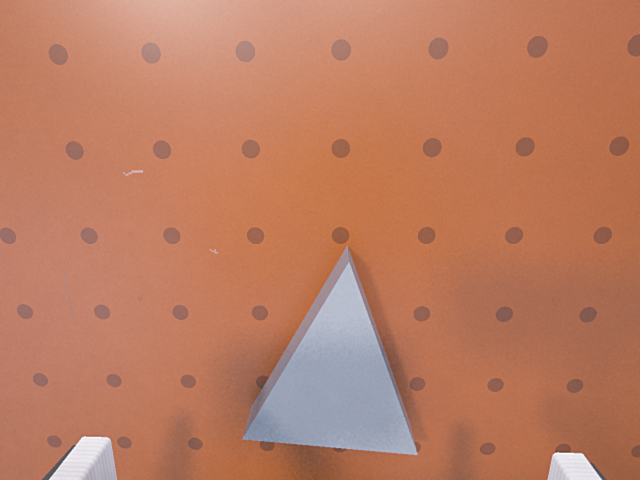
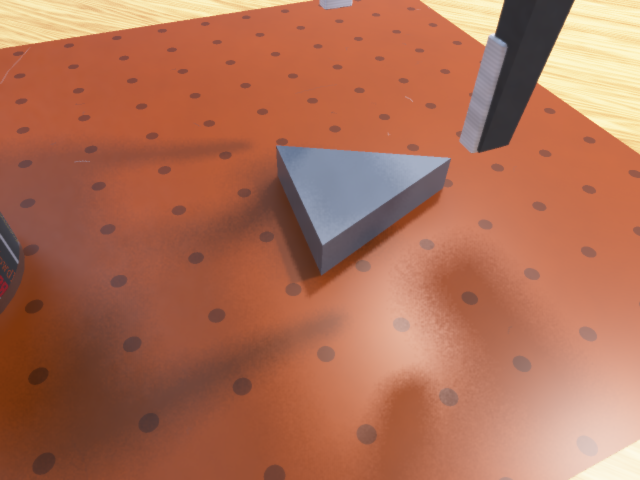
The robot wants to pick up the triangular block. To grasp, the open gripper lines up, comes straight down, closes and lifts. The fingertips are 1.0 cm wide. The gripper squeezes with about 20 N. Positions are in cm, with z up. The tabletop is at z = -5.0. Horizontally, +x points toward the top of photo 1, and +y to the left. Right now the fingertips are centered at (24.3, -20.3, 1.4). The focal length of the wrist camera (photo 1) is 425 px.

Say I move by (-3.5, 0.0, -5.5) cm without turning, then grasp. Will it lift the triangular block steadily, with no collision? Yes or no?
Yes

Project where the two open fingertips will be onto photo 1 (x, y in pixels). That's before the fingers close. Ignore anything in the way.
(202, 420) and (461, 429)

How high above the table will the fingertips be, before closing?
0.9 cm

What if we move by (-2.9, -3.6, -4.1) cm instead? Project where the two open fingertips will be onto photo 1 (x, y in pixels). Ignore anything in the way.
(294, 437) and (584, 447)

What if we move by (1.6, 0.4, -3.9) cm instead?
(160, 316) and (479, 324)

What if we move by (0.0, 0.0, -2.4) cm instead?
(157, 392) and (505, 403)
